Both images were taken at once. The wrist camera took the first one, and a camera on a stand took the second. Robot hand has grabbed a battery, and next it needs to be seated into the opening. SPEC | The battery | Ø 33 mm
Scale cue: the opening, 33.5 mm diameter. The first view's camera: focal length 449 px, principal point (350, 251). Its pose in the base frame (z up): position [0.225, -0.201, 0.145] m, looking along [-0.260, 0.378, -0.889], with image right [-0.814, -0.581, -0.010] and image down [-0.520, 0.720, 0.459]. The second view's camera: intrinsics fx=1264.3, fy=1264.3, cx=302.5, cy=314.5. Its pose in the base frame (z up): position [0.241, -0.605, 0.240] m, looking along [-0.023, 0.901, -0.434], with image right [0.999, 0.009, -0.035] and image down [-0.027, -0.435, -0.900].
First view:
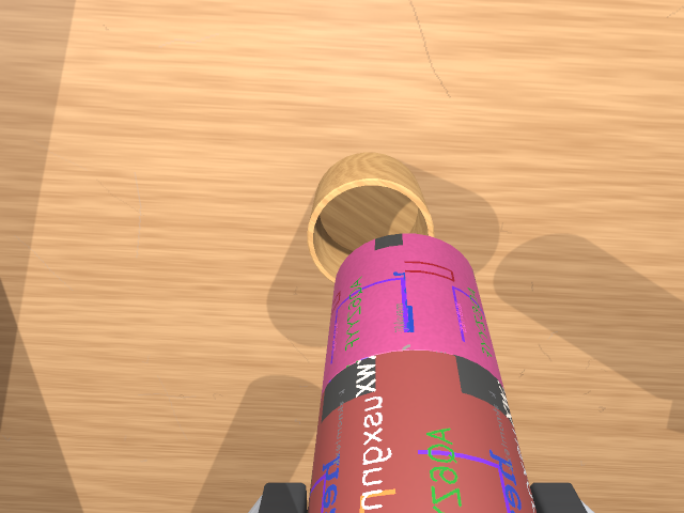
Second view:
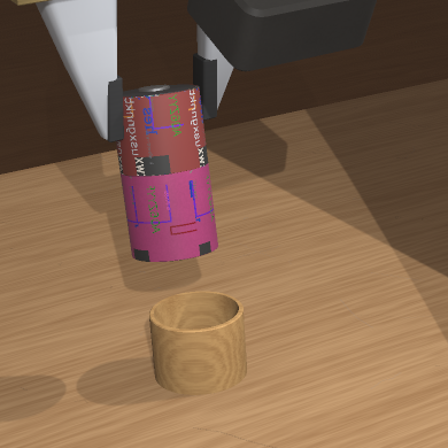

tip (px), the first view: (404, 289)
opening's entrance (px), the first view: (370, 240)
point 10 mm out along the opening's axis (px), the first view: (371, 256)
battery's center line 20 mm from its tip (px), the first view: (408, 356)
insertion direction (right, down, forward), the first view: [0.01, -0.46, 0.89]
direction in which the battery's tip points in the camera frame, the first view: [0.05, -0.60, 0.80]
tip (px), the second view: (175, 251)
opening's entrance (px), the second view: (196, 310)
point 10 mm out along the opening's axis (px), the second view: (194, 287)
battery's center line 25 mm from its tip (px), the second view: (166, 186)
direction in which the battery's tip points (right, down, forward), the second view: [0.10, 0.95, 0.28]
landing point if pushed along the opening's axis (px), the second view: (180, 315)
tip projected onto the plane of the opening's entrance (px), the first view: (395, 239)
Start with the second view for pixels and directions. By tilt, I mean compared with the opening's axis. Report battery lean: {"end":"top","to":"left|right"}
{"end":"top","to":"left"}
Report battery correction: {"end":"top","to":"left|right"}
{"end":"top","to":"right"}
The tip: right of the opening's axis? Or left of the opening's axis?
left
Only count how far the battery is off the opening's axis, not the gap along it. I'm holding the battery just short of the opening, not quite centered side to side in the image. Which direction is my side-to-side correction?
Rightward.
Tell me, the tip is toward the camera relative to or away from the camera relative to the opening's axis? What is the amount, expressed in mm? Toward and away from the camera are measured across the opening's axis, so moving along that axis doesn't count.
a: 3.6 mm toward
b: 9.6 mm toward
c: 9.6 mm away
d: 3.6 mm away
a
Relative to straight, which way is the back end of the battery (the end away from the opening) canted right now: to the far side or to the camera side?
Far side
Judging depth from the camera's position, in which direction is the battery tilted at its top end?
Away from the camera's position
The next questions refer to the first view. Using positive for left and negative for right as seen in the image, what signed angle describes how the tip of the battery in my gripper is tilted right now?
-3.7°
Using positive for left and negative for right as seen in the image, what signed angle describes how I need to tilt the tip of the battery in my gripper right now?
3.7°
